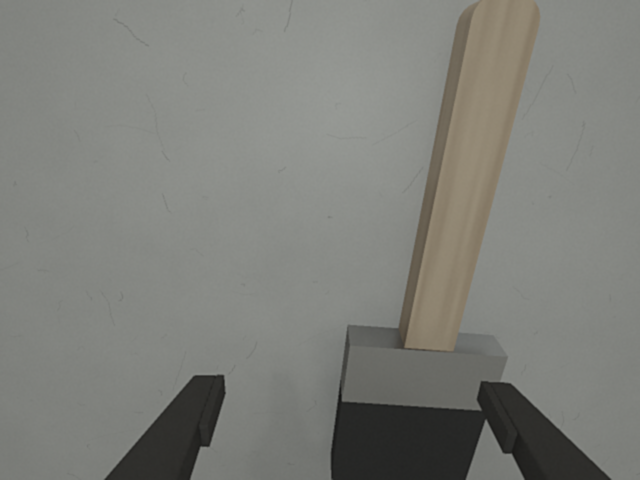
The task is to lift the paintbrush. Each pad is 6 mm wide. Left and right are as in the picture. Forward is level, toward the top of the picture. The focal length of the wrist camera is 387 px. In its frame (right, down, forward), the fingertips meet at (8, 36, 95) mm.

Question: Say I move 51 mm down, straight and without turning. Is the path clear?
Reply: No.

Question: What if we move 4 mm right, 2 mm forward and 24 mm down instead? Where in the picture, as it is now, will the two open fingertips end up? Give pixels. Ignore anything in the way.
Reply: (257, 321) and (463, 327)

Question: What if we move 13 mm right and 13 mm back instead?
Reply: (282, 424) and (521, 429)

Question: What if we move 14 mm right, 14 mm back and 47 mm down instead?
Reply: (295, 322) and (461, 326)
